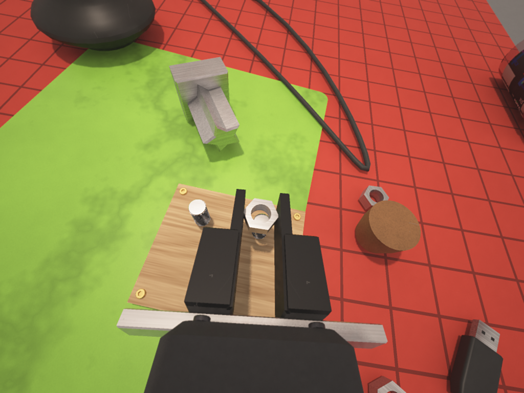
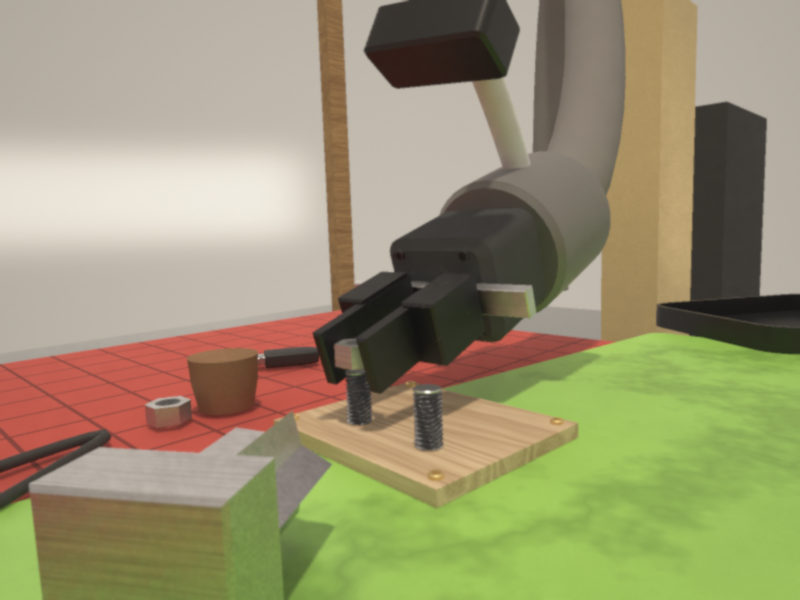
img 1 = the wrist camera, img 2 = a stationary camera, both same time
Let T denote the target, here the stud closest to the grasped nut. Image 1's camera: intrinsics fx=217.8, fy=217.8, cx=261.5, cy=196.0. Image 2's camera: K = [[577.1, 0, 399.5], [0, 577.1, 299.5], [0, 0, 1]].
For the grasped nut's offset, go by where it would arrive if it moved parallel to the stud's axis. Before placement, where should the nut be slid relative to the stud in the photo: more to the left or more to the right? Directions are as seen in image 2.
It should be slid more to the left.
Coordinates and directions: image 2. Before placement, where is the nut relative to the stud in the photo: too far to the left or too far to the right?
It's too far to the right.
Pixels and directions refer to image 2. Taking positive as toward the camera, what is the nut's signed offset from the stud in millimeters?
+1.2 mm
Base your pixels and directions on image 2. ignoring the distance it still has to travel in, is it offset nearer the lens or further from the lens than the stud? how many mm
nearer the lens, 1.2 mm
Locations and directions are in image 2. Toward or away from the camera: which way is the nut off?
Toward the camera
